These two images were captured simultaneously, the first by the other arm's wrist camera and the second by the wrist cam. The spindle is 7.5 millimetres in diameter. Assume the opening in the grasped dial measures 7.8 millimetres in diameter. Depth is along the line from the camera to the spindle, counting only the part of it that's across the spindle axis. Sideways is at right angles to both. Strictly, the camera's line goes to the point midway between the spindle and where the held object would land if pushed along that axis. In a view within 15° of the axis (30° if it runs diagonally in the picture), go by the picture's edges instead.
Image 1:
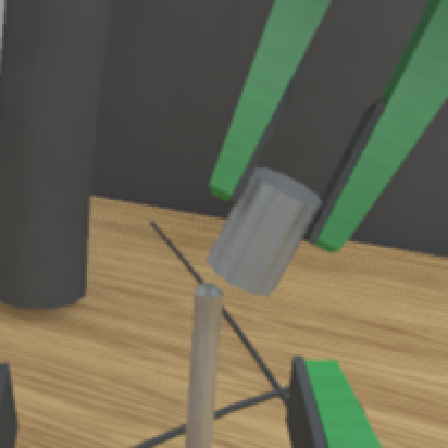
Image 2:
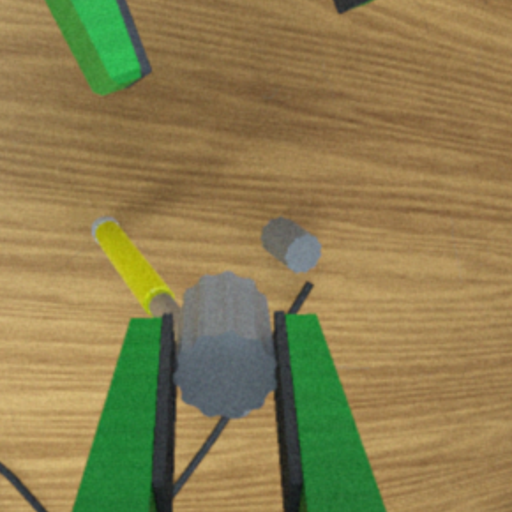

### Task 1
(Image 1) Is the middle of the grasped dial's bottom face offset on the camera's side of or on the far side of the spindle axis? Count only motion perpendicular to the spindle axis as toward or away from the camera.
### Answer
camera's side
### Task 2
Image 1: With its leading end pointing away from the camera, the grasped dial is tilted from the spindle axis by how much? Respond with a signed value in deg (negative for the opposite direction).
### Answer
3
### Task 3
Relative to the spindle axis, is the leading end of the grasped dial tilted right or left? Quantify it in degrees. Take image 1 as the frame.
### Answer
left, 22 deg
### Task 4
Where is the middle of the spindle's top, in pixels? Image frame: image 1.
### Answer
(209, 285)
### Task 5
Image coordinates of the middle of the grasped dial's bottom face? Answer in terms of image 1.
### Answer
(240, 274)
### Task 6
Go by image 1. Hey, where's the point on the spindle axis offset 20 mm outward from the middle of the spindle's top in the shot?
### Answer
(213, 212)
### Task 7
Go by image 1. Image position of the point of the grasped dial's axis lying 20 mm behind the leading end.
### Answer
(283, 192)
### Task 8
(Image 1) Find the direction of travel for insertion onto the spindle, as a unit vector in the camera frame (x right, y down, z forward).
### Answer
[-0.04, 0.97, 0.23]
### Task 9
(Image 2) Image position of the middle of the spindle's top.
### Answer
(243, 409)
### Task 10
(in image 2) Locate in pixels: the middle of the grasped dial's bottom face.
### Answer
(224, 311)
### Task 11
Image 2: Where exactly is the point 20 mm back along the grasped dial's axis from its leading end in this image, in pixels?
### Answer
(225, 370)
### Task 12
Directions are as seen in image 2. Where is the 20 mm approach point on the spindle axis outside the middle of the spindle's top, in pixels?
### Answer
(284, 460)
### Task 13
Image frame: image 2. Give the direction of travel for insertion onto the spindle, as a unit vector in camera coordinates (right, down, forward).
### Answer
[-0.39, -0.22, 0.89]
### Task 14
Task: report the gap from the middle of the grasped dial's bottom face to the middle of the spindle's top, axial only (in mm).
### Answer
16.7 mm
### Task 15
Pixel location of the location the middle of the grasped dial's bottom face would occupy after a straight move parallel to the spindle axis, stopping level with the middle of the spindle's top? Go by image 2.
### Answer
(190, 275)
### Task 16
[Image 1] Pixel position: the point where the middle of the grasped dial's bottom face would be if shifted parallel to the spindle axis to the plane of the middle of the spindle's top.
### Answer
(234, 347)
